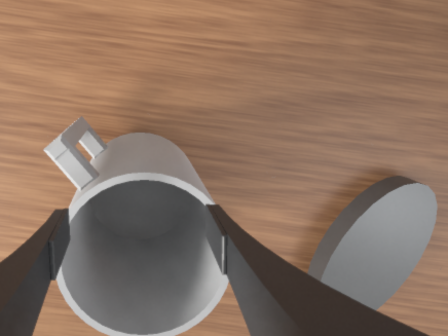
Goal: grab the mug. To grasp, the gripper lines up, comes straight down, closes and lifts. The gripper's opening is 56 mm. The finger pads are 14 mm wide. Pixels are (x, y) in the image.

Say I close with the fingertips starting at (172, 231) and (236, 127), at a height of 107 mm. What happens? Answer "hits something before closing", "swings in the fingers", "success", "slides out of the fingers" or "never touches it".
never touches it
